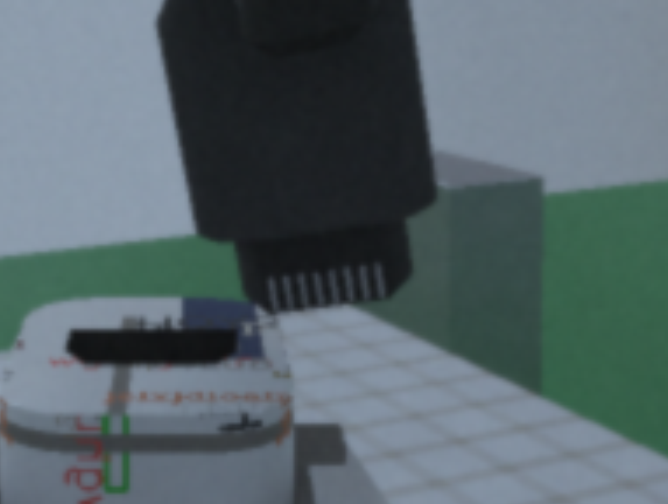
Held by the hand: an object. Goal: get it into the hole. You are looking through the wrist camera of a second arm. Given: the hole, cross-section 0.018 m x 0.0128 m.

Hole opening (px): (152, 346)
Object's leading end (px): (328, 282)
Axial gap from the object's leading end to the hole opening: 6.4 mm
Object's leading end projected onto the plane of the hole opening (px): (327, 342)

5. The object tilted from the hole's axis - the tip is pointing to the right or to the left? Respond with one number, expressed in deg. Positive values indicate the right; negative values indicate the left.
+10

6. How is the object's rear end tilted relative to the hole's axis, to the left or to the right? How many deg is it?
Left, 10 degrees

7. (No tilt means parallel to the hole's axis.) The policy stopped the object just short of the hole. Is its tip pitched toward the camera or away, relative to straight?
Its tip is pitched away from the camera.

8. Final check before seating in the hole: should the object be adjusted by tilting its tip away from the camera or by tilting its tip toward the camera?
It should be adjusted by tilting its tip 9° toward the camera.

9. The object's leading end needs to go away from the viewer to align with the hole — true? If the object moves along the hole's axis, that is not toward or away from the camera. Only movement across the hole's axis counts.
No

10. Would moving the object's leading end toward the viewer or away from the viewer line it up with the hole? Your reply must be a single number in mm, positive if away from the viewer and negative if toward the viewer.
-2.2

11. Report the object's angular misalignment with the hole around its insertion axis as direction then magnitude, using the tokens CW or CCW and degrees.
CW 5

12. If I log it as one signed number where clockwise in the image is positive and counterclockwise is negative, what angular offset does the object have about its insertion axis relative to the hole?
5°
